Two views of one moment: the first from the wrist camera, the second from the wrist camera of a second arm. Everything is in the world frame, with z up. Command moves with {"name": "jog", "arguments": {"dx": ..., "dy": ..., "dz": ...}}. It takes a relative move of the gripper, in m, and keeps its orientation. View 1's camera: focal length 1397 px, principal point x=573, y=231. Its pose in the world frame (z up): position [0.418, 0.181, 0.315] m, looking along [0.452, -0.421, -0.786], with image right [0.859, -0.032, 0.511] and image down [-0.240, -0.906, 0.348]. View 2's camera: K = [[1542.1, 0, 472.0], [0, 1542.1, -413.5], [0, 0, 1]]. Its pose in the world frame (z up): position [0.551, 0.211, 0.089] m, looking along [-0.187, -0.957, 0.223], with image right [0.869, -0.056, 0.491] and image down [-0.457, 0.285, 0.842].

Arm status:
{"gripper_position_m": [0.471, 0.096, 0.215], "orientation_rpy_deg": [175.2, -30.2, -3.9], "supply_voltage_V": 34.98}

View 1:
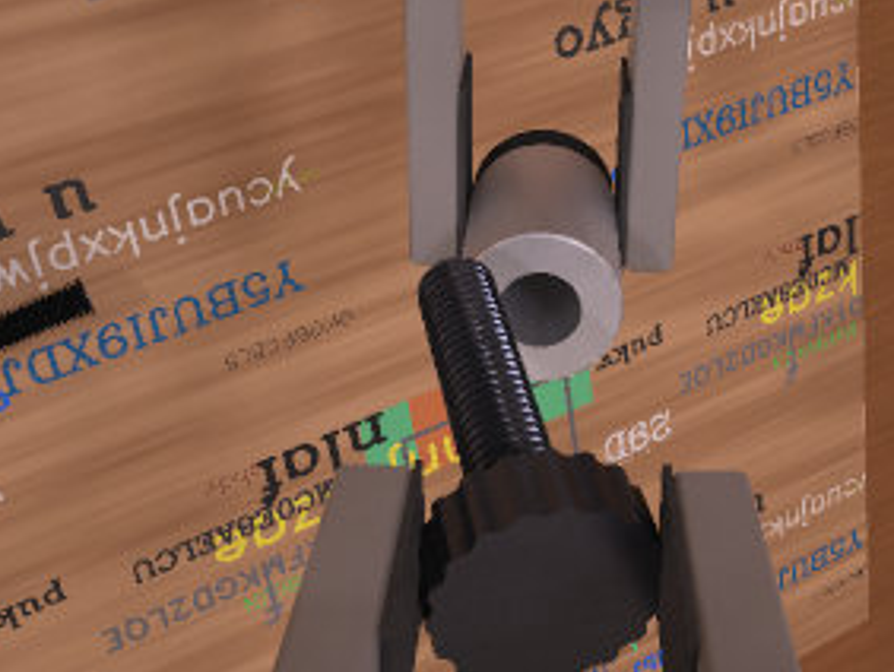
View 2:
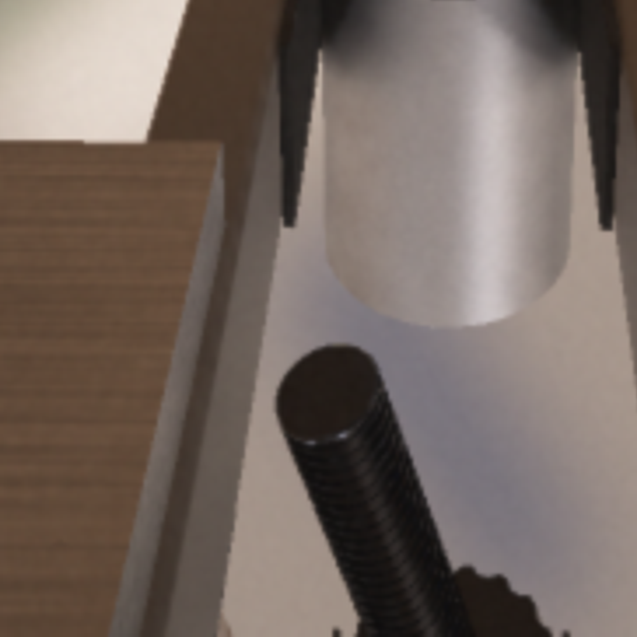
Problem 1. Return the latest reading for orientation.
[175.2, -30.2, -3.9]
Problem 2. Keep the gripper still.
{"name": "jog", "arguments": {"dx": 0.000, "dy": 0.000, "dz": 0.000}}
